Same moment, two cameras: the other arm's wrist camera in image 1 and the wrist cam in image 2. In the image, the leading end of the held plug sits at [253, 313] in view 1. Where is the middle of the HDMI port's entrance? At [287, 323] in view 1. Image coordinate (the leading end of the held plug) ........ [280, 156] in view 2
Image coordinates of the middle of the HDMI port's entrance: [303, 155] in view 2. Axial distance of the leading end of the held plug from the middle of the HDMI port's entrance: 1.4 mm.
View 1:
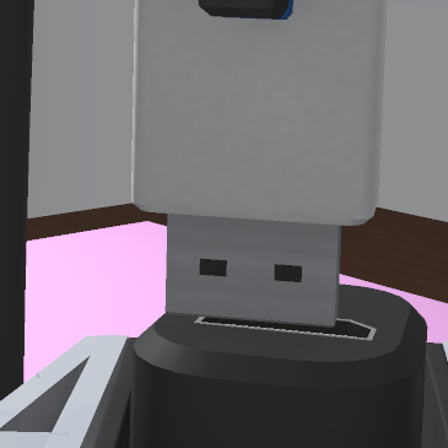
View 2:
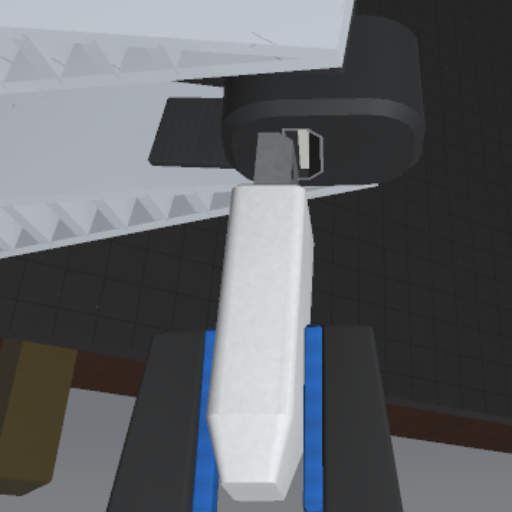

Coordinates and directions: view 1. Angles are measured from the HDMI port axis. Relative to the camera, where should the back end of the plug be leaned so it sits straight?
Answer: Away from the camera
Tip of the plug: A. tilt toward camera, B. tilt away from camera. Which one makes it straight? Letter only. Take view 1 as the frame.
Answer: A
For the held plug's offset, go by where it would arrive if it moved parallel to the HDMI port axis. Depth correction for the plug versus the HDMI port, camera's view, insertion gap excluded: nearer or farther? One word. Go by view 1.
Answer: farther
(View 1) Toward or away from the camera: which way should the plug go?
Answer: Away from the camera
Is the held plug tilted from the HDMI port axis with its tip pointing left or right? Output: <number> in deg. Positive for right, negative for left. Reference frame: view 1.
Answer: +1
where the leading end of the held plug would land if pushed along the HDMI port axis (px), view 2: [280, 147]
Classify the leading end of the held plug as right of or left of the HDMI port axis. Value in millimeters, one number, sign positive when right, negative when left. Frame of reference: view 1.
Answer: -3
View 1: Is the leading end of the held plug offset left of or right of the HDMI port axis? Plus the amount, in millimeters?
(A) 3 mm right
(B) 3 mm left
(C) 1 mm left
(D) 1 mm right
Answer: B
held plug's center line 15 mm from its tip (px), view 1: [259, 135]
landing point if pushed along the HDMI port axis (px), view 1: [252, 330]
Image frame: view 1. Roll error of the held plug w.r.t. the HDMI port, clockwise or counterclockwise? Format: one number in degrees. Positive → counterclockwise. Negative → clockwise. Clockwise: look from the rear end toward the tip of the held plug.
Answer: +2
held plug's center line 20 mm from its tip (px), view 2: [269, 294]
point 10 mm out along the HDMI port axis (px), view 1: [292, 207]
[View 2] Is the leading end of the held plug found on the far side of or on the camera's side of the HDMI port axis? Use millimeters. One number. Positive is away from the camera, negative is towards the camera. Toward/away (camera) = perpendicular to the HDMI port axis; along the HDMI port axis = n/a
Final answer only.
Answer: -2
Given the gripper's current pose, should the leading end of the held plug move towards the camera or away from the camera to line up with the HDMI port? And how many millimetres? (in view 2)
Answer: 2 mm away
